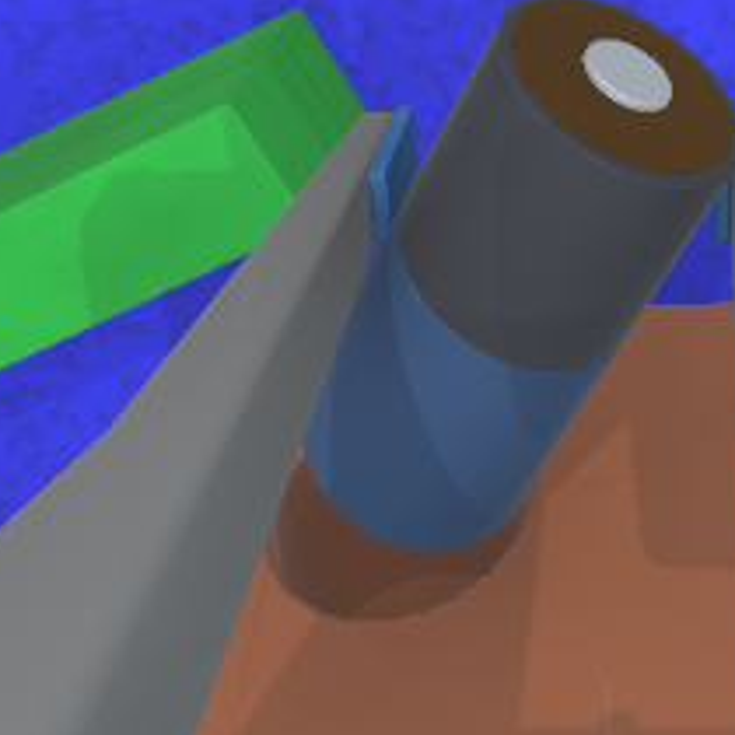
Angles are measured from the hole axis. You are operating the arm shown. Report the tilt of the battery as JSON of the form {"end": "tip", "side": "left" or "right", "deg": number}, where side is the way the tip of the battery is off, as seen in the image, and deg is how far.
{"end": "tip", "side": "left", "deg": 26}
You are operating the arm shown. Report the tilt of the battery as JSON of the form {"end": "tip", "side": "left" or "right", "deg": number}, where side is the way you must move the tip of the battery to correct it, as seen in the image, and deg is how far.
{"end": "tip", "side": "right", "deg": 26}
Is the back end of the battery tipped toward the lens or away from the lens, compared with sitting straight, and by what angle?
Toward the lens, 13°
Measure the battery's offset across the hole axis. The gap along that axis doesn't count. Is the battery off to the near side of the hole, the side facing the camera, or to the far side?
near
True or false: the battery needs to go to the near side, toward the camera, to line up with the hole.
False
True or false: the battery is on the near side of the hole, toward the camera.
True
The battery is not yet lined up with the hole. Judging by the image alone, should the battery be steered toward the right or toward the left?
Toward the left
